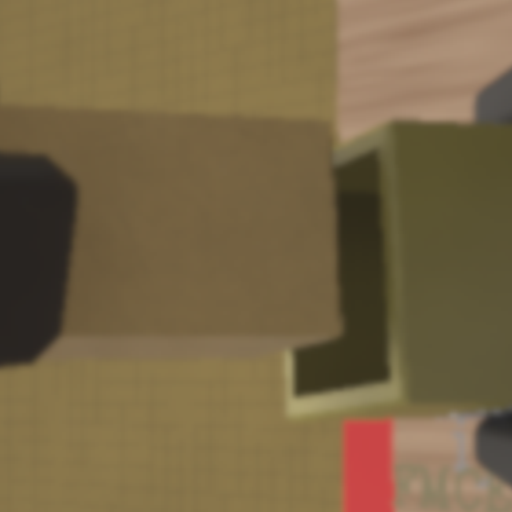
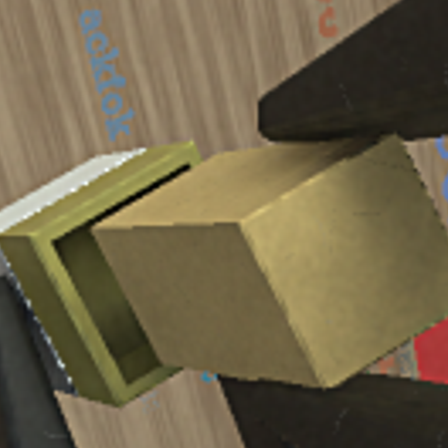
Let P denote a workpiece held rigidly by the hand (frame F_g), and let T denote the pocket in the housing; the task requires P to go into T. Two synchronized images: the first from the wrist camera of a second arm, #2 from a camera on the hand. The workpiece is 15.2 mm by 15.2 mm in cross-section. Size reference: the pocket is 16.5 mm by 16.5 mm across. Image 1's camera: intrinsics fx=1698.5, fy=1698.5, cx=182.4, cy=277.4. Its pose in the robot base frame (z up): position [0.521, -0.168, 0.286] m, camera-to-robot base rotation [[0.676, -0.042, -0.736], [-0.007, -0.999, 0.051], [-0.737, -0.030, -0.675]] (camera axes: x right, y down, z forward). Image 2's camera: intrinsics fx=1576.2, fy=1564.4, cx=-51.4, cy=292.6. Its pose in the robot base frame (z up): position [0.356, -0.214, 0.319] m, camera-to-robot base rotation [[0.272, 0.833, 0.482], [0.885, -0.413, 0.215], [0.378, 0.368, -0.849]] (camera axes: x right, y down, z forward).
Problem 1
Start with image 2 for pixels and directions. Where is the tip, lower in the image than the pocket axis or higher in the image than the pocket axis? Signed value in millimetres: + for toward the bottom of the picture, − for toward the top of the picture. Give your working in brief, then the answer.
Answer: Tip at [188, 258], pocket at [157, 273]
Gap along the axis ≈ 2.9 mm
Pushed straight in, it lands at [177, 258]
Its miss has a component of 16.3 px toward the top of the picture
Scale that way ≈ 9.98 px/mm
Offset = 16.3 / 9.98 = 1.6 mm
=> -1.6
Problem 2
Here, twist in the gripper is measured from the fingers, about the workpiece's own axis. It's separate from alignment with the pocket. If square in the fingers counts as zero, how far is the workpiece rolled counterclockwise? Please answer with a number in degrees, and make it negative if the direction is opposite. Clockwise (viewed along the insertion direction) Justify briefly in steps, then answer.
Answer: Across its tip, its midline runs from [153, 190] to [223, 325]
Square in the fingers, that would run from [190, 180] to [187, 335]
So it's rolled about 30° counterclockwise
=> 30
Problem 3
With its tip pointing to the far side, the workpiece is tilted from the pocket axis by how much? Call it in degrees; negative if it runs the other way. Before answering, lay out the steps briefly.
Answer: If it were straight, the workpiece would be seen about 23° from end-on
It's seen about 23° from end-on
Its back end leans 23 - 23 = 0°
=> 0
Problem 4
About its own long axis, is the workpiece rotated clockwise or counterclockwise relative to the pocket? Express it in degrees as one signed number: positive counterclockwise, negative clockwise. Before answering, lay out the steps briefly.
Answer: Across its tip, its midline runs from [153, 190] to [223, 325]
Matched to the pocket, that would run from [153, 190] to [223, 325]
So it's rolled about 0°
=> 0
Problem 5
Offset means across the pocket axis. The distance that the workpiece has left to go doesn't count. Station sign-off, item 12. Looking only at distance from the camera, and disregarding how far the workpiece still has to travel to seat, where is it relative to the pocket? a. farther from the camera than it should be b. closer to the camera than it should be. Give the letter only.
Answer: a
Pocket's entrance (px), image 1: [333, 279]
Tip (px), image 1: [294, 245]
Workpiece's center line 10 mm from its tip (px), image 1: [166, 242]
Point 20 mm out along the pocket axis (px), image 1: [73, 276]
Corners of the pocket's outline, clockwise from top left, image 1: [284, 190], [378, 146], [391, 382], [293, 399]
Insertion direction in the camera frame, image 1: [0.94, 0.01, 0.35]
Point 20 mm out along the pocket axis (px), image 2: [244, 277]
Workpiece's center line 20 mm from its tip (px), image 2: [281, 259]
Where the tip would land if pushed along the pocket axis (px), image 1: [330, 245]
